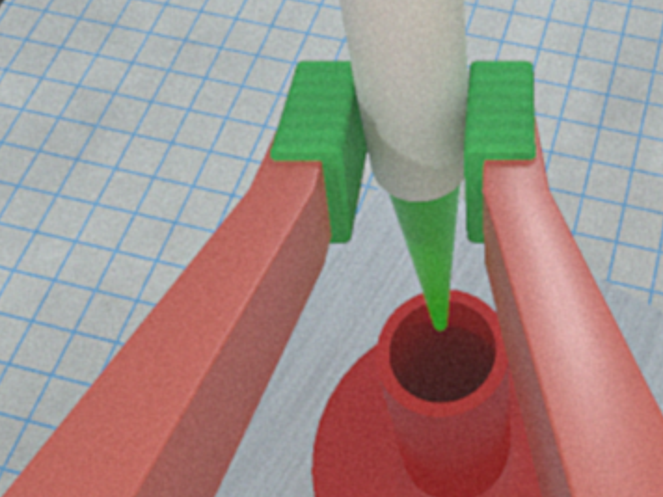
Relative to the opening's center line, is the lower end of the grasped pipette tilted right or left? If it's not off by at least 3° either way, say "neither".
neither
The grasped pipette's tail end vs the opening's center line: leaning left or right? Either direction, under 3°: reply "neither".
neither
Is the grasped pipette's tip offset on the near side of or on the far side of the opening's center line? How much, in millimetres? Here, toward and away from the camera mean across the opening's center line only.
1.2 mm to the far side
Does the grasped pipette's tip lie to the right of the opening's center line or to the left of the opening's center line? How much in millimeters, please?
0.2 mm right
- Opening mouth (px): [442, 350]
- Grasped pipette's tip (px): [440, 324]
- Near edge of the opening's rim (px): [449, 402]
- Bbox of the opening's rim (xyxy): [388, 300, 496, 403]
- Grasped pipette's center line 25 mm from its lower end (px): [432, 252]
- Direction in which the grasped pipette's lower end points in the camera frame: [-0.01, 0.58, 0.81]
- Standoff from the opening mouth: 7.9 mm
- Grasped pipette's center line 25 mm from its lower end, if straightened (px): [430, 252]
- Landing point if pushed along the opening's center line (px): [443, 343]
